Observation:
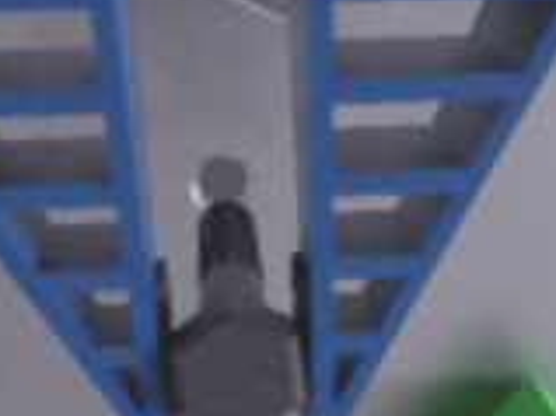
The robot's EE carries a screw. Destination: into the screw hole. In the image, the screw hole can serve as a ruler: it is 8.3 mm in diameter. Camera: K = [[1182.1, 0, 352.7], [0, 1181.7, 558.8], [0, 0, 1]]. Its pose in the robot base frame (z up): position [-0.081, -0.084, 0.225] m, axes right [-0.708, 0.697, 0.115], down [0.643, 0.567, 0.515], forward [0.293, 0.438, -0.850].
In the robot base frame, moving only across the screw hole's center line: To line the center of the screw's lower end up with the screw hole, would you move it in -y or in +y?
+y

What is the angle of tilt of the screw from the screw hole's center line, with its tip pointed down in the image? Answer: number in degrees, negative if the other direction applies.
-0.1

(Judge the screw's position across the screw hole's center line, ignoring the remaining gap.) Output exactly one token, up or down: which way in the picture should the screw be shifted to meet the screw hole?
down

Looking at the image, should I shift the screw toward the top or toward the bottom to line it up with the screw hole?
Shift it toward the bottom of the image.

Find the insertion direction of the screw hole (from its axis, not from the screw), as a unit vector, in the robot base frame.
[0.00, 0.00, -1.00]

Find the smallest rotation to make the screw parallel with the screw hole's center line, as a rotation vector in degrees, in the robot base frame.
[0, 0, 0]

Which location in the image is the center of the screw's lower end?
(227, 227)

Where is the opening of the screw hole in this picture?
(223, 187)

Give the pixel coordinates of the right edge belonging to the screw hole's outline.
(249, 187)

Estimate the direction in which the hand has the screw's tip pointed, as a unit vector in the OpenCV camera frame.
[-0.11, -0.52, 0.85]

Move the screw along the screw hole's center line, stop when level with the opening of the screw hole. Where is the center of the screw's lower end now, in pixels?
(222, 175)
